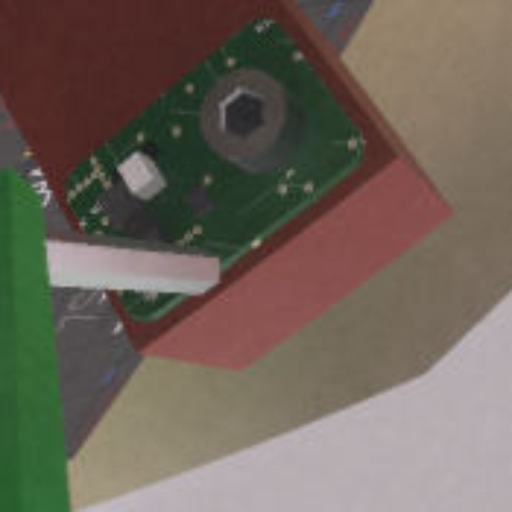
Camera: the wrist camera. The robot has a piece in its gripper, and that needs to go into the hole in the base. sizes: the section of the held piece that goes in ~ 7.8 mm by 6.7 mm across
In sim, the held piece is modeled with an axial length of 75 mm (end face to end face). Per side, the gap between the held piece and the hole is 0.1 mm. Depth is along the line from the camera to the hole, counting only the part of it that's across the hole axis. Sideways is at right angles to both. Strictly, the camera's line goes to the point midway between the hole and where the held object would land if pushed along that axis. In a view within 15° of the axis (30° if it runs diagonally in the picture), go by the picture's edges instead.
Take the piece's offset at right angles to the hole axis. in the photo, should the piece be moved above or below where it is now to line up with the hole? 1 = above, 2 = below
1
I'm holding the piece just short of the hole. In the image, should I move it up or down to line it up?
up
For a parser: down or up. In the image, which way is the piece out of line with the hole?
down
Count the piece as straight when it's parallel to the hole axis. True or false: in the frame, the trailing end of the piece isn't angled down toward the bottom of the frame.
False
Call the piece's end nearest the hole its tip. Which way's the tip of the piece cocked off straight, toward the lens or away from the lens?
Toward
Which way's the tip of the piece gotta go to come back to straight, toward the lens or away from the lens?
Away
